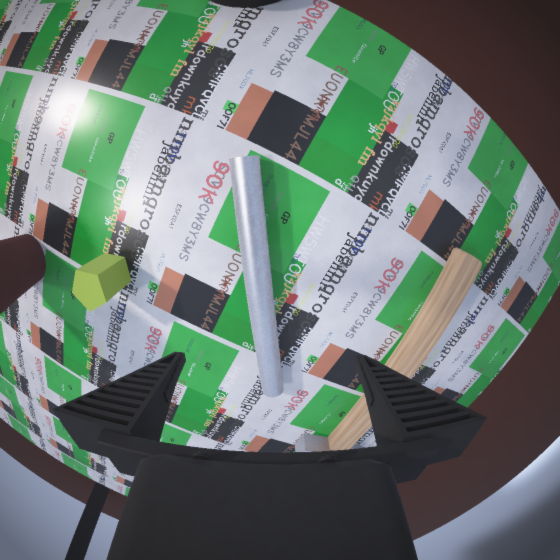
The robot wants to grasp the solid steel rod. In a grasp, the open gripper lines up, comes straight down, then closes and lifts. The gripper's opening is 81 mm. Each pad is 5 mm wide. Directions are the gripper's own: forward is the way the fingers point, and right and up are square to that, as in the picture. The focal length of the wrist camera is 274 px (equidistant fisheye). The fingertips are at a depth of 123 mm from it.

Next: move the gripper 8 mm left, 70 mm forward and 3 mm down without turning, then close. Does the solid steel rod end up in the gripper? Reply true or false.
false

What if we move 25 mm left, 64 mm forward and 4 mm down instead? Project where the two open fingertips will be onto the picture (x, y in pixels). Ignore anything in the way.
(178, 302) and (295, 305)

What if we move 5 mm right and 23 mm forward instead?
(205, 331) and (352, 333)
